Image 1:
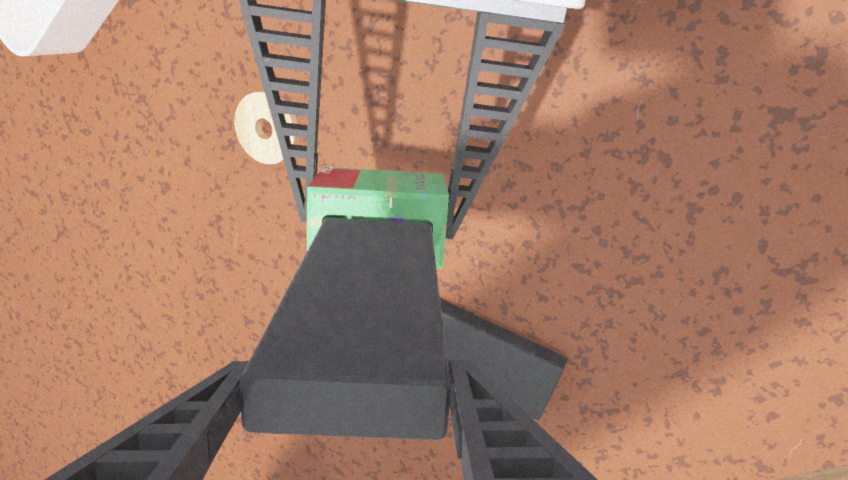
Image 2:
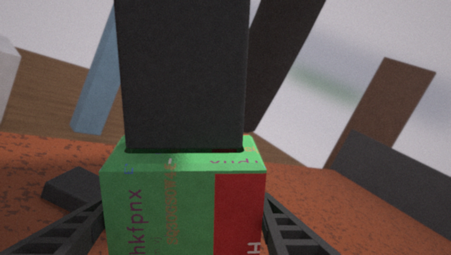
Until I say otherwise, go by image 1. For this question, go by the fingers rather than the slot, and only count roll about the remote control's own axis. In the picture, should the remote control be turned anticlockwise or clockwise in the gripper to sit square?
anticlockwise
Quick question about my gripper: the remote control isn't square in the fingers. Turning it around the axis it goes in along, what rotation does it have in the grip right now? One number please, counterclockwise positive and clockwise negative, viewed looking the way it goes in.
-3°
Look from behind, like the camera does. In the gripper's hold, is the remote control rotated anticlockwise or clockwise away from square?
It's rotated clockwise by 3 degrees.
